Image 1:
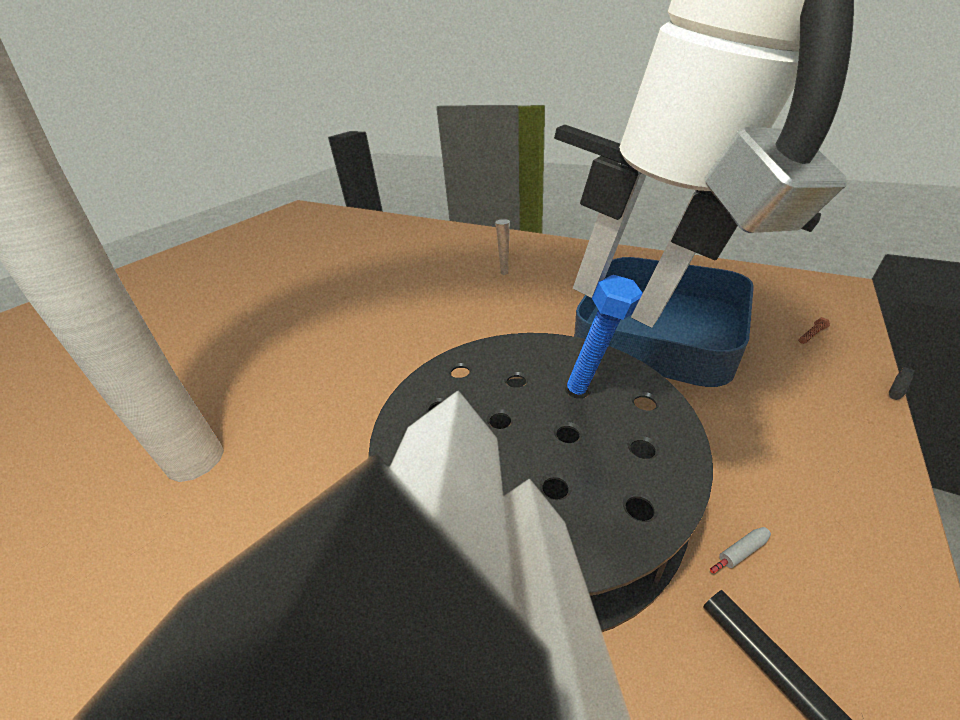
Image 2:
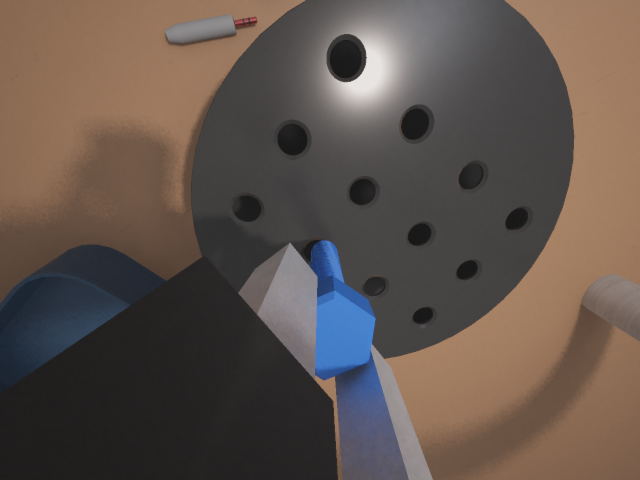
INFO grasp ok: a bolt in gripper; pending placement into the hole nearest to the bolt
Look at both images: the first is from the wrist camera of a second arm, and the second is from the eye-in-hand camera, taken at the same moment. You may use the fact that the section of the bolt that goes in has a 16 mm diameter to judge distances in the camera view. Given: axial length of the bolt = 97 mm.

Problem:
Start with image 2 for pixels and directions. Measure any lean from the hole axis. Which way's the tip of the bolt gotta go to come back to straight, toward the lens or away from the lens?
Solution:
Toward

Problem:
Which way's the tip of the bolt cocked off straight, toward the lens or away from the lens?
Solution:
Away

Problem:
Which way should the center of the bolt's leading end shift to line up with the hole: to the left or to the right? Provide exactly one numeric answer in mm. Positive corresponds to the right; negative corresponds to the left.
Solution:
-4

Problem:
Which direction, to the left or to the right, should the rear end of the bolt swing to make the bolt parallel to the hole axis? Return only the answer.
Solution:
right

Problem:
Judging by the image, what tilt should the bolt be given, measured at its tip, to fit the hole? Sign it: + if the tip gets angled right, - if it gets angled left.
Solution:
-4°

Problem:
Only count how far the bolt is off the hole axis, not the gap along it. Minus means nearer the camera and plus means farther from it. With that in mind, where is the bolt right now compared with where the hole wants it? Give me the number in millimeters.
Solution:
-2 mm

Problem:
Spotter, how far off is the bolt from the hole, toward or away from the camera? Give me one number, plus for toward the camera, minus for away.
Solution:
+2 mm

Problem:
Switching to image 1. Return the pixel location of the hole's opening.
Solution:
[578, 389]

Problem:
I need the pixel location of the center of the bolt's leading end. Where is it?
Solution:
[576, 387]

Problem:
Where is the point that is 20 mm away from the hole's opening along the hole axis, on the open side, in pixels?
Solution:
[579, 370]

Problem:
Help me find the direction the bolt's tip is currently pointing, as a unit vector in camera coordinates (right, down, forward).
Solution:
[-0.12, 0.68, 0.72]

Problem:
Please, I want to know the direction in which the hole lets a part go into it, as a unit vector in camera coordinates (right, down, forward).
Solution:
[0.07, 0.79, 0.61]

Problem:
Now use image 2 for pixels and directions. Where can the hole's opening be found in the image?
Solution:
[317, 252]

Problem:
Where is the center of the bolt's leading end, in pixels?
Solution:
[324, 252]

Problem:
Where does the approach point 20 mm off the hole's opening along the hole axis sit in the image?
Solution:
[321, 268]

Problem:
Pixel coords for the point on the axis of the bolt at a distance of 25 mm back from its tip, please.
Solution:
[324, 264]

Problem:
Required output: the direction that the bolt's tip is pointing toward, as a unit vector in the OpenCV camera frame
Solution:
[0.00, -0.21, 0.98]

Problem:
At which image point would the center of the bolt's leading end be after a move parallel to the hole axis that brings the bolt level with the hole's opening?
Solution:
[322, 247]

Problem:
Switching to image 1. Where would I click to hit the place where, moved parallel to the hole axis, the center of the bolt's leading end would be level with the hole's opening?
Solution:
[576, 393]
